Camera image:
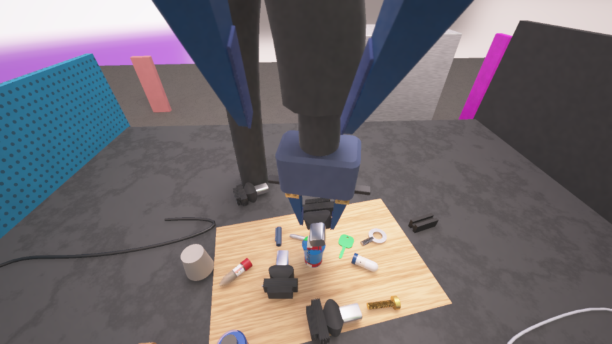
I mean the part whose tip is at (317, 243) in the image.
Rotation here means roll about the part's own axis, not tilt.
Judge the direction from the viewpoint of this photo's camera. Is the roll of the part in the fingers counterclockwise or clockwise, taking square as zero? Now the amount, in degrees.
counterclockwise, 13°
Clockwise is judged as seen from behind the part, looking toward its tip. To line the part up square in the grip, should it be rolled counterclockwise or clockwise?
counterclockwise
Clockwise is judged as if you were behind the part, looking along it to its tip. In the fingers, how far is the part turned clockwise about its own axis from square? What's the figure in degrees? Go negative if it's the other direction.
+13
